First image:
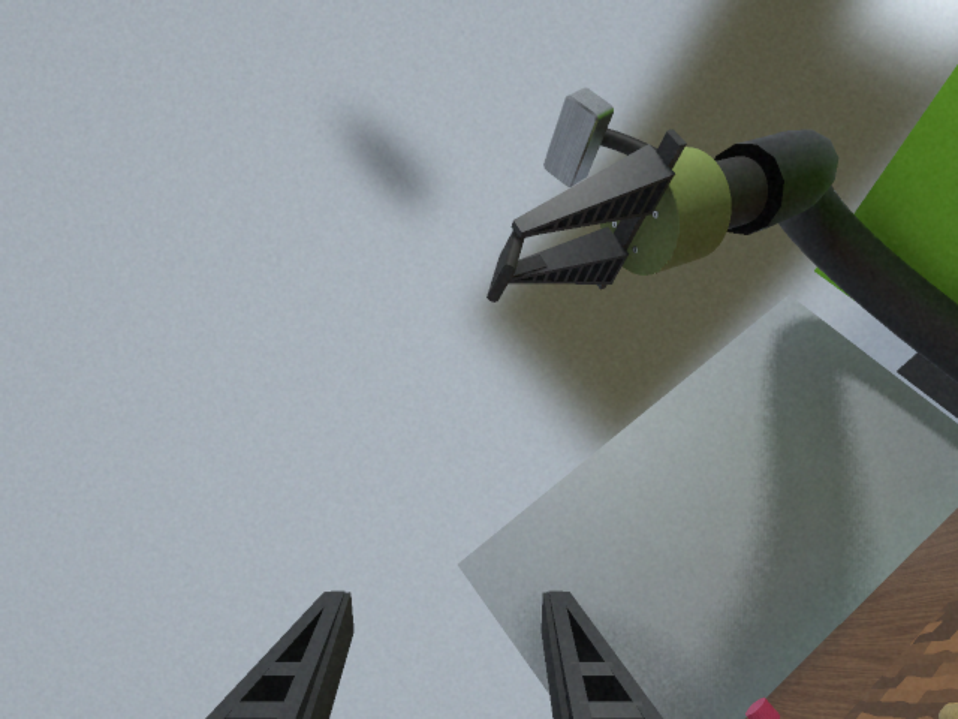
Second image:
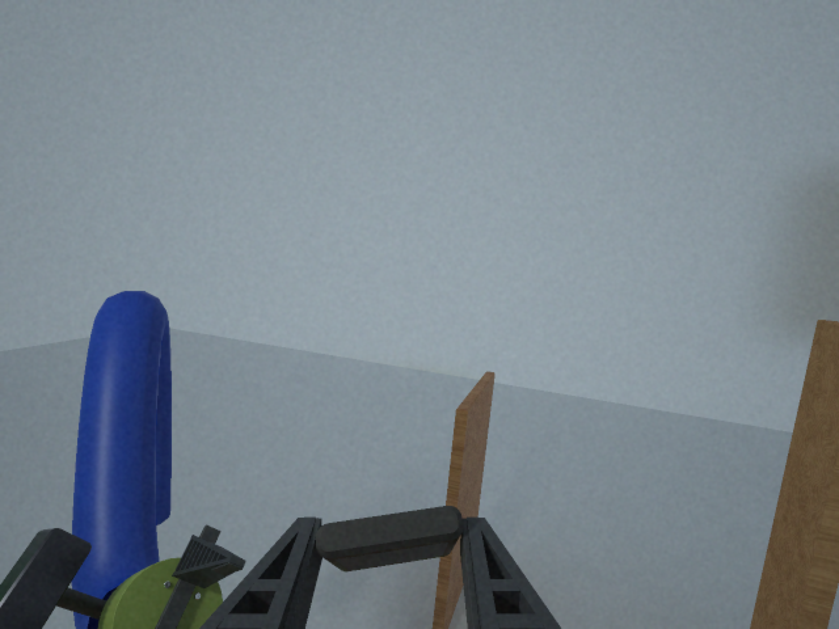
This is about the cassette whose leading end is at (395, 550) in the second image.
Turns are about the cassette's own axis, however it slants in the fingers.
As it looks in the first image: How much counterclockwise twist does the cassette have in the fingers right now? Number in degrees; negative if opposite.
-8
